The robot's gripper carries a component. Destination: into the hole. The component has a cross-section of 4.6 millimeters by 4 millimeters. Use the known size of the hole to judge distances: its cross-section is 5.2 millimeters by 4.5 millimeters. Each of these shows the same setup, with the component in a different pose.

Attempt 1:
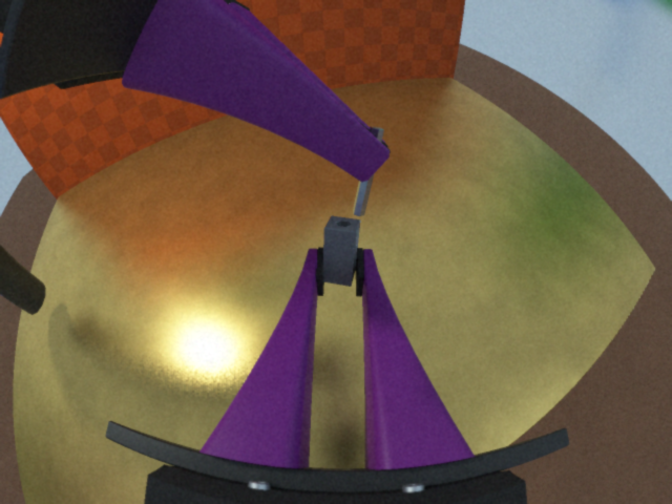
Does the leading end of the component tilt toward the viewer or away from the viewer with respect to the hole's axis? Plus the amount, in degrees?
1.8 degrees away
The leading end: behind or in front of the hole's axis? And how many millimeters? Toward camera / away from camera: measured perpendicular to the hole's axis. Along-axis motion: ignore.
3 mm behind

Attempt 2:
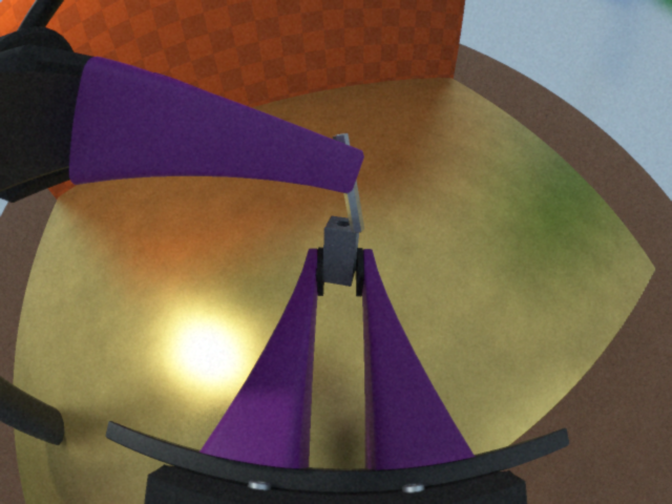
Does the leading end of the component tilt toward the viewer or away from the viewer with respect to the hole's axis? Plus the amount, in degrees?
5.6 degrees toward
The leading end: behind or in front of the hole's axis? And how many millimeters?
7 mm in front

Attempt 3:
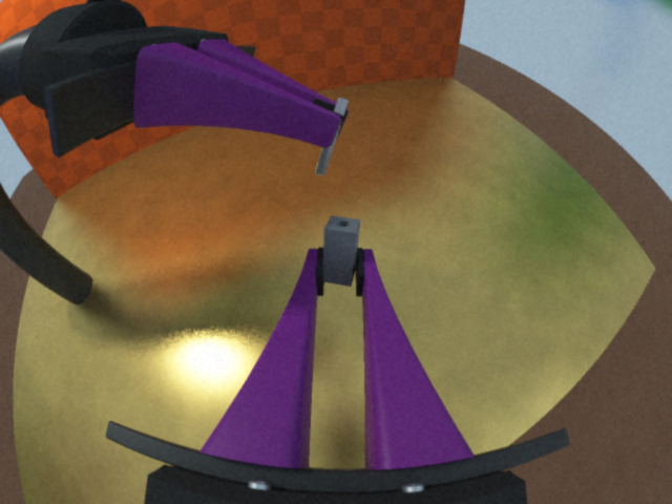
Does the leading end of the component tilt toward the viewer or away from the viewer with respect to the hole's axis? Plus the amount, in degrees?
8.1 degrees toward
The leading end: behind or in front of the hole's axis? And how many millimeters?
19 mm behind

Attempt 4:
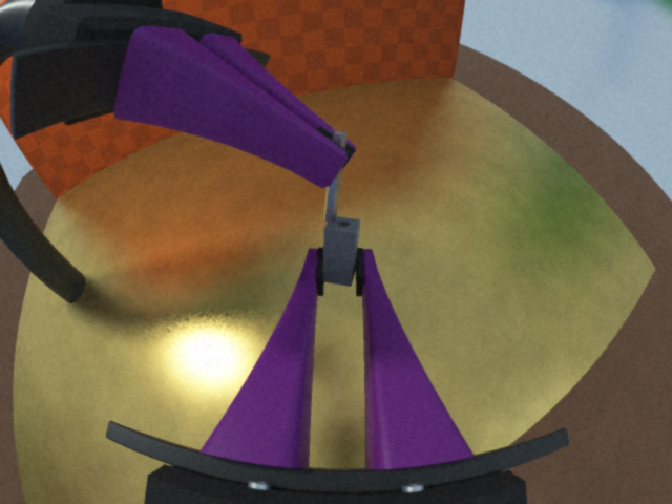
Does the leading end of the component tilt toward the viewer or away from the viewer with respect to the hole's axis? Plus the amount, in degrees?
3.1 degrees away

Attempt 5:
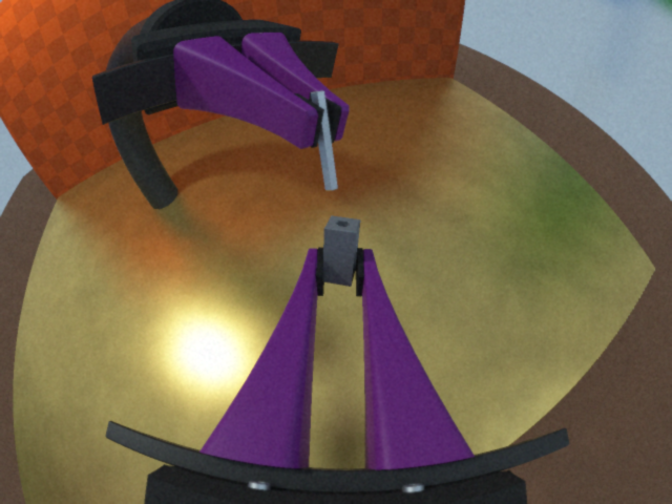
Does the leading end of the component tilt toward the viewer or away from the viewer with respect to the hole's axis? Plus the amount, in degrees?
2.9 degrees toward
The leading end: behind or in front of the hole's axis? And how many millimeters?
3 mm in front

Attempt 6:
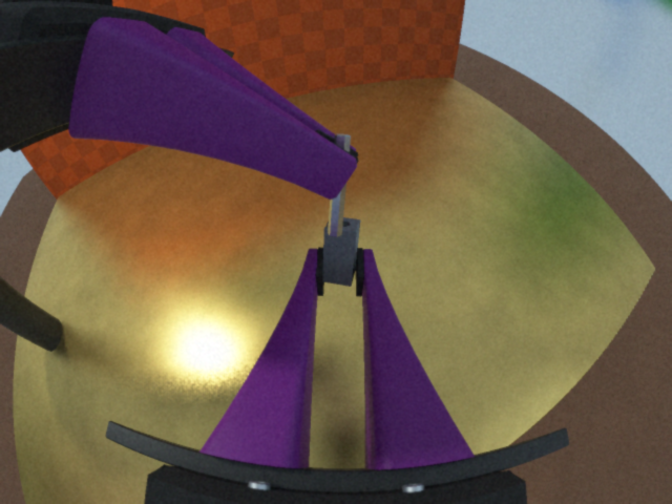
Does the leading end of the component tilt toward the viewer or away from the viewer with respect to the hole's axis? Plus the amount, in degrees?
1.7 degrees toward
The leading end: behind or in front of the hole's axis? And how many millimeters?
11 mm in front

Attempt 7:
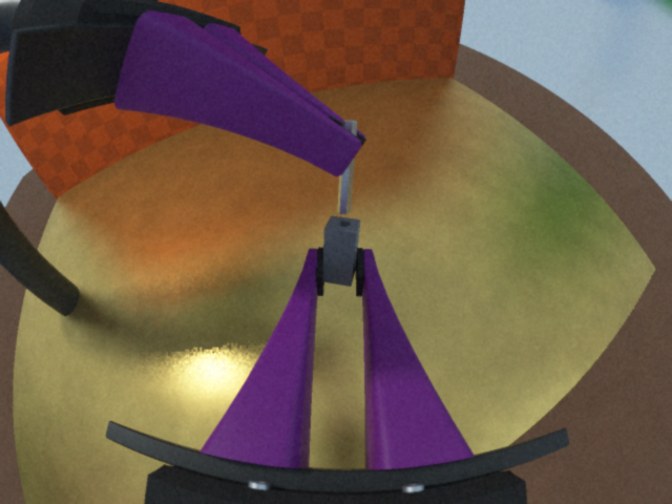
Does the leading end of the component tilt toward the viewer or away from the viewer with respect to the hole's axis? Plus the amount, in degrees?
0.0 degrees
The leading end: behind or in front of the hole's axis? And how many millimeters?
0 mm

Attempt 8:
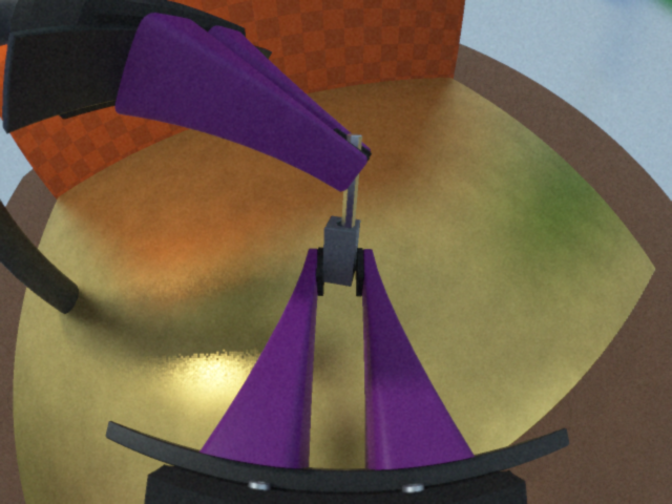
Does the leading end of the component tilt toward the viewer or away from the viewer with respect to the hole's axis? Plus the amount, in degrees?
0.0 degrees
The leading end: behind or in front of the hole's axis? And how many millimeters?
2 mm in front
